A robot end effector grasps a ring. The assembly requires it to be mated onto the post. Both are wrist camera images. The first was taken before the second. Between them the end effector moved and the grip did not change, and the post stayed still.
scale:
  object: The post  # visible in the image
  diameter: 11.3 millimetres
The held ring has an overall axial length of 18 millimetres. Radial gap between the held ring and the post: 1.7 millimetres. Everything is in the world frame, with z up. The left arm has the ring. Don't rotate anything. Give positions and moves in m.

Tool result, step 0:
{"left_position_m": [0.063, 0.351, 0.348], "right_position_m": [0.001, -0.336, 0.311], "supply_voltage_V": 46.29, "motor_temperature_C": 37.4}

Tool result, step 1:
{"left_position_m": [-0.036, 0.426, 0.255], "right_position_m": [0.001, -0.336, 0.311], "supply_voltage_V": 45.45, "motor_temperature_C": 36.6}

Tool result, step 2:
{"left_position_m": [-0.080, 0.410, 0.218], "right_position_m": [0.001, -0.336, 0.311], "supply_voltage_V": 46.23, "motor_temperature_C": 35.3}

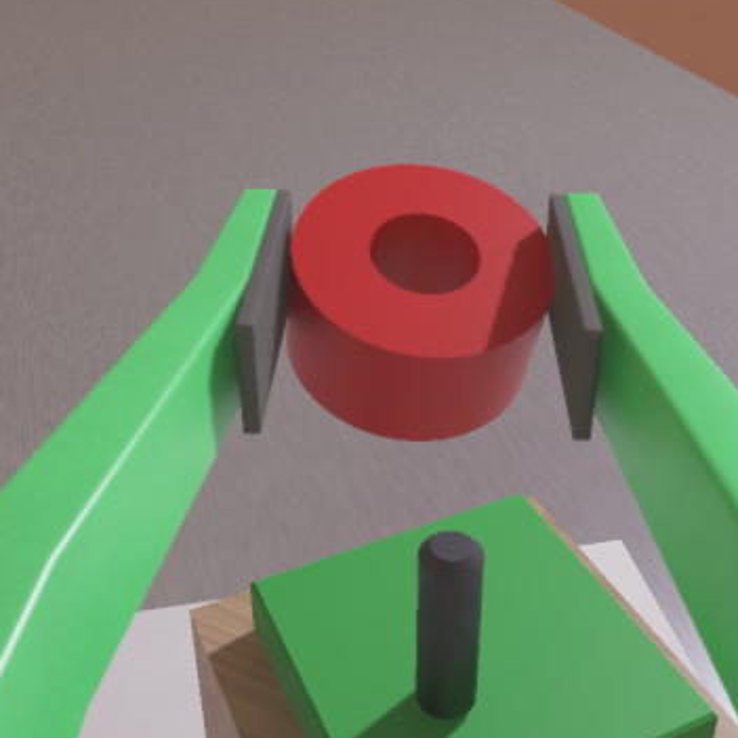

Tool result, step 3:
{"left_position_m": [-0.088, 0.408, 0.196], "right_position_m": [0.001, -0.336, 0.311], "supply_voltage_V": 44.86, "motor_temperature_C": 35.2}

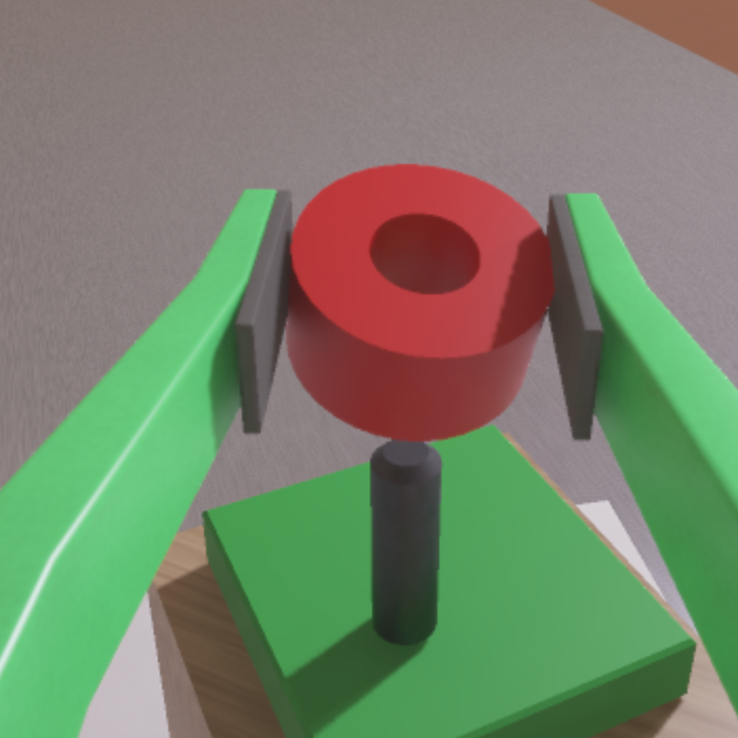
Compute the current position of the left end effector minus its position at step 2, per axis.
[-0.008, -0.002, -0.022]

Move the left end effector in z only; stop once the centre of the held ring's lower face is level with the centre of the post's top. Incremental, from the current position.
[0.000, 0.000, -0.022]

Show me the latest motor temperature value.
35.2 C

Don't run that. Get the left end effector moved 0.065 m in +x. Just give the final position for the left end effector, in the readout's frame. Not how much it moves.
[-0.023, 0.408, 0.196]
